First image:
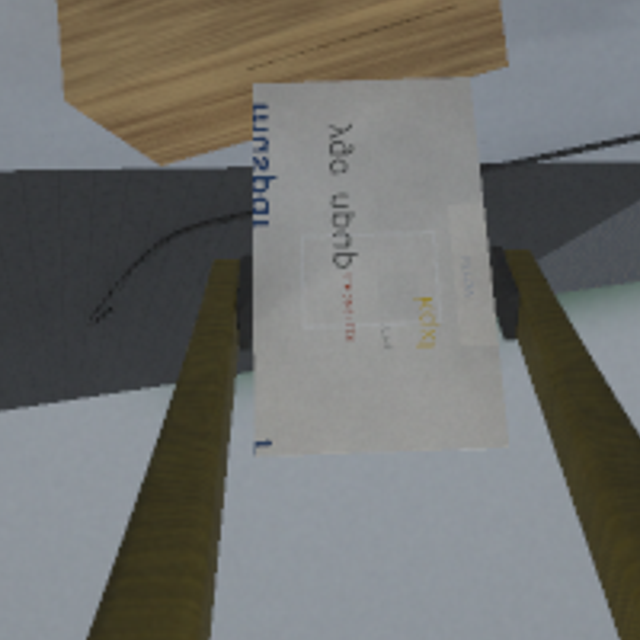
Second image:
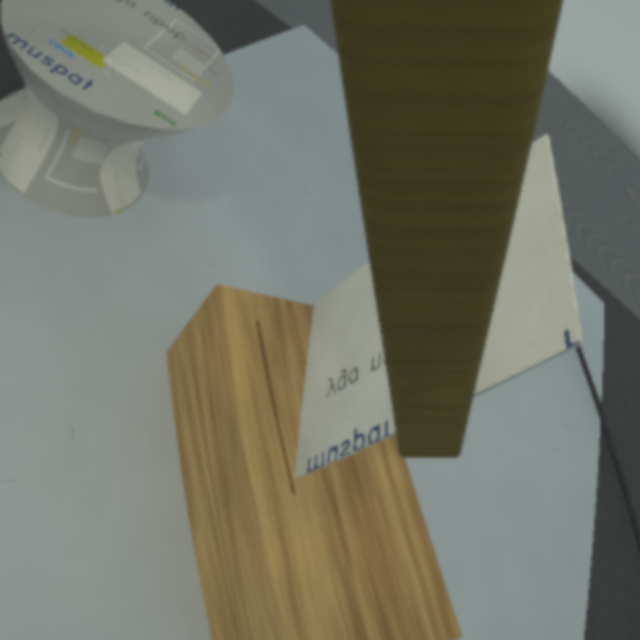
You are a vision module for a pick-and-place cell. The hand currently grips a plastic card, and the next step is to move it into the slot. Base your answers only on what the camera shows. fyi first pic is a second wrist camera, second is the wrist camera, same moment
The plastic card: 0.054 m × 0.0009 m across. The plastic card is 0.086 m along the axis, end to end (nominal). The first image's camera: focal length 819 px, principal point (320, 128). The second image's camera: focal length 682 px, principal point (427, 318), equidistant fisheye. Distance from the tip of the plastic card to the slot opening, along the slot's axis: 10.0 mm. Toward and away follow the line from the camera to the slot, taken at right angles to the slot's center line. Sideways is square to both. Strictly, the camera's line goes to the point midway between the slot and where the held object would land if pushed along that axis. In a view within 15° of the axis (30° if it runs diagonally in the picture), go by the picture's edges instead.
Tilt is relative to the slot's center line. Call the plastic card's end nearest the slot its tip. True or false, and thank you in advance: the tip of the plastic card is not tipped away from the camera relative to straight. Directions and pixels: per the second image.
False
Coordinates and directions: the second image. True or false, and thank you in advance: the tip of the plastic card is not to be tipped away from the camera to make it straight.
True
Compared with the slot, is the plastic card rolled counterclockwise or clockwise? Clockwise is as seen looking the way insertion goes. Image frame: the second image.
Clockwise
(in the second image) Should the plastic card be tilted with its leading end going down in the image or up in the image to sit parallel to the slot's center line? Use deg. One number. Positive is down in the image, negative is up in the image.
7
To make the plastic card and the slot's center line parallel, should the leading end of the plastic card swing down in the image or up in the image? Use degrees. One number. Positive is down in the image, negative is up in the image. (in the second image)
7
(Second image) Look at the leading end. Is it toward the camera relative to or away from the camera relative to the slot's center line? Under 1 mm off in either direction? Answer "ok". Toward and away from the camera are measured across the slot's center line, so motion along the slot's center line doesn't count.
Away
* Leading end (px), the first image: (361, 80)
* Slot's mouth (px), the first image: (349, 38)
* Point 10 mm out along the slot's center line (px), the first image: (357, 73)
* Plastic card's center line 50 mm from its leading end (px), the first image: (372, 282)
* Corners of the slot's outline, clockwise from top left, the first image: (250, 67), (451, 6), (451, 8), (252, 69)
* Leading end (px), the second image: (305, 385)
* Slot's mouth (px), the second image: (273, 401)
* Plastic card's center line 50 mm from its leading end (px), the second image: (434, 304)
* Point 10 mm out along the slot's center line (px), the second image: (292, 383)
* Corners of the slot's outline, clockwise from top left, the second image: (255, 323), (259, 323), (295, 489), (290, 489)
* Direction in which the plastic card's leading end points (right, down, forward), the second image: [-0.68, 0.42, 0.60]
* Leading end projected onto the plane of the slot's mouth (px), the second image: (286, 403)
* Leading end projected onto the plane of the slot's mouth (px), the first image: (353, 45)
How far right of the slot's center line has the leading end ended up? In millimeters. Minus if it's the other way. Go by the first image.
0.5
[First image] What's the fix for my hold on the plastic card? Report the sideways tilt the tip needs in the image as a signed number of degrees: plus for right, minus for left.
-9°
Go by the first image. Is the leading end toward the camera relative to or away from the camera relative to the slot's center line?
Away
